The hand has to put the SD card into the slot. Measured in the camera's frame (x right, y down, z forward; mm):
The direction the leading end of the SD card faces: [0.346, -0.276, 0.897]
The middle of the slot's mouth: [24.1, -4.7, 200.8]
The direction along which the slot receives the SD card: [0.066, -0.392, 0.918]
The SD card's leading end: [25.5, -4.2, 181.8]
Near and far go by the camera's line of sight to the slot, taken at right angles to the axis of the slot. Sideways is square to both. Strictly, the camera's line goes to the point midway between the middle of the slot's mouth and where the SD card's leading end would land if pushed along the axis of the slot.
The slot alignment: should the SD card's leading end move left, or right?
left
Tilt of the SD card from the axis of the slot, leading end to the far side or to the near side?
far side
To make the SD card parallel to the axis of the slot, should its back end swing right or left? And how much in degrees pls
right, 15°
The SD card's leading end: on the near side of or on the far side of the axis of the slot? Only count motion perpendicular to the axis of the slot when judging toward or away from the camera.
near side
